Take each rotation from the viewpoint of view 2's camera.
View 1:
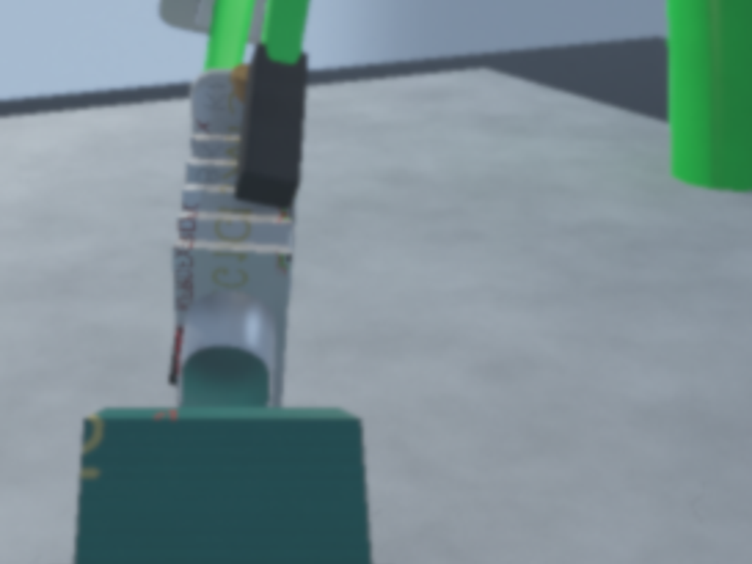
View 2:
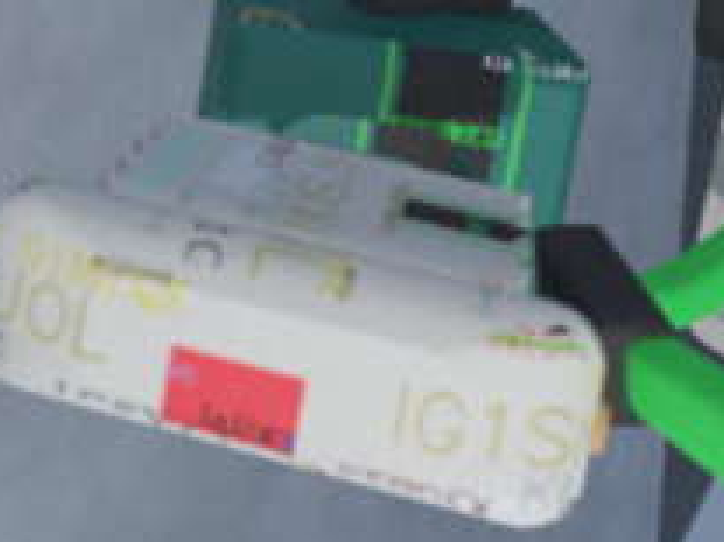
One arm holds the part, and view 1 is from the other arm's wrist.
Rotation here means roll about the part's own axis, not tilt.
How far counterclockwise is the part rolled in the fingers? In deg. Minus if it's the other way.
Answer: -12.3
